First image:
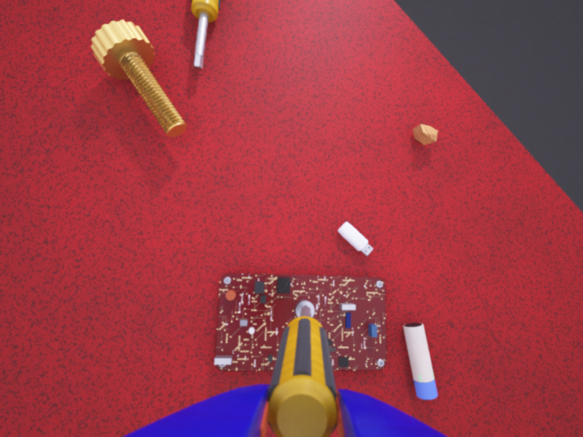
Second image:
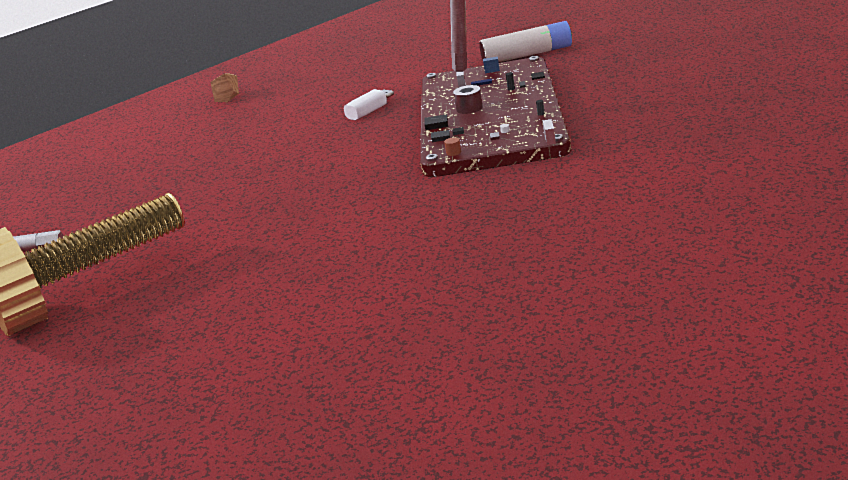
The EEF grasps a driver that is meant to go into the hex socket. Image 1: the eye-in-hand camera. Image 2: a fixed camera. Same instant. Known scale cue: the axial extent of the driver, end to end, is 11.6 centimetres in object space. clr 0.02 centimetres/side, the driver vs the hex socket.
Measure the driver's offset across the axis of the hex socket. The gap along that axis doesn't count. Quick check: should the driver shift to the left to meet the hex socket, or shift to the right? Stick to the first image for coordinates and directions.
It should shift to the right.
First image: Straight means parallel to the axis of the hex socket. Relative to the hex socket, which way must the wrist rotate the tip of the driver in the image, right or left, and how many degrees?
Left, 10 degrees
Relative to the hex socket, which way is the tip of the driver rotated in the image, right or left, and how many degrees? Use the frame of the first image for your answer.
Right, 10 degrees
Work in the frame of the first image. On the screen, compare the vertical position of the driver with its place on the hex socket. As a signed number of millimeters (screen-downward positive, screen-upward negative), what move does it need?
+2 mm
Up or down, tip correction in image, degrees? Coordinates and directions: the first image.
Down 7°
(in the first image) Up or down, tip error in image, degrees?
Up 7°
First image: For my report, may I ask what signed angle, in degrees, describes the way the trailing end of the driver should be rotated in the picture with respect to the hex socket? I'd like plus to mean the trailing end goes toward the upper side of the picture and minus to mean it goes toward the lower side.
+7°
